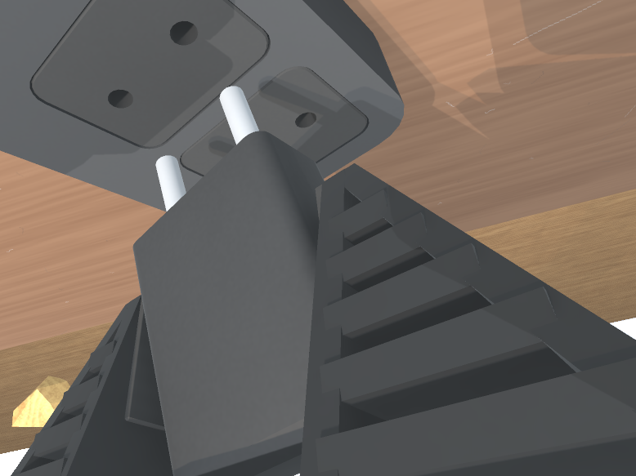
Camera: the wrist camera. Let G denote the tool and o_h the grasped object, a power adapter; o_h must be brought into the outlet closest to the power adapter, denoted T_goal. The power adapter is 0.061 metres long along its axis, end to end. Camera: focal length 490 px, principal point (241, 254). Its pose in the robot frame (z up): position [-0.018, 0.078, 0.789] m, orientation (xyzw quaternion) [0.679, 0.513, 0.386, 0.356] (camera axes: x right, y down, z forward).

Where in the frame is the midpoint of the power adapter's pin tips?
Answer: (196, 129)

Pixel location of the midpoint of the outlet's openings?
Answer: (150, 68)

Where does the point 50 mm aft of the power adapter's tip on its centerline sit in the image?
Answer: (275, 379)

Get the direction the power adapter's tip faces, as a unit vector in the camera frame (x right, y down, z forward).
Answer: [-0.26, -0.81, 0.53]

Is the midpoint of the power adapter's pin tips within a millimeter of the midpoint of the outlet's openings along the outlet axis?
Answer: no

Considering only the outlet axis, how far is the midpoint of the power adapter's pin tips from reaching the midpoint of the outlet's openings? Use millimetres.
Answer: 9.5 mm

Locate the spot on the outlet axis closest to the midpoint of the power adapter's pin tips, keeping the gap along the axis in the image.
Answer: (154, 106)

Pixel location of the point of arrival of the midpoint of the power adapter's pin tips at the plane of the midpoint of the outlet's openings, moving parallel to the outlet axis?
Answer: (191, 92)

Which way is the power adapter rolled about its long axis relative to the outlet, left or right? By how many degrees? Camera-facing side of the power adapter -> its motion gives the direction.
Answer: 0°

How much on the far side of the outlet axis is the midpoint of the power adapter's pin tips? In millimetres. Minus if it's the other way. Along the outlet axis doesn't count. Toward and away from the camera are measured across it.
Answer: 7.0

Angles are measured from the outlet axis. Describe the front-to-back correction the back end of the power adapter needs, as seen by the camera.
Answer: Leaning away from the camera

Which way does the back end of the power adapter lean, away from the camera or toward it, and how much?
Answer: Toward the camera, 6 degrees.

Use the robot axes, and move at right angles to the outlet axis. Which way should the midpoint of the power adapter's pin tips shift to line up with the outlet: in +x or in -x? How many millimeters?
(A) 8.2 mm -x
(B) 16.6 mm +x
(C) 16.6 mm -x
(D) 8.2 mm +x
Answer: A

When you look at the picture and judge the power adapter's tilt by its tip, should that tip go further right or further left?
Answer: The tip should go further right.

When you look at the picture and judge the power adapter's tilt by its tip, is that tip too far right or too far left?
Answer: The tip is too far left.

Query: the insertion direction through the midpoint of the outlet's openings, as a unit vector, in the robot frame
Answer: [0.00, 0.00, -1.00]

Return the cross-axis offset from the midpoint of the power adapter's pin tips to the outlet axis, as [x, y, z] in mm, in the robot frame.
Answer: [-8.2, -5.5, 0.0]

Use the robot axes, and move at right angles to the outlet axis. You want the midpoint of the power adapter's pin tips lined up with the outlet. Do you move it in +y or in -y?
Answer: -y

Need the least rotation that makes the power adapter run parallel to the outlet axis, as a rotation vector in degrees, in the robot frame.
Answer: [7, 5, 0]

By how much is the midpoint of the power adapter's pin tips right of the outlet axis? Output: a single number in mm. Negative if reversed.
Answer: 7.0

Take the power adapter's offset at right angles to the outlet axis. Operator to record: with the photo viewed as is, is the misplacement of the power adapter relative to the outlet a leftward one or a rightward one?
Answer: Rightward
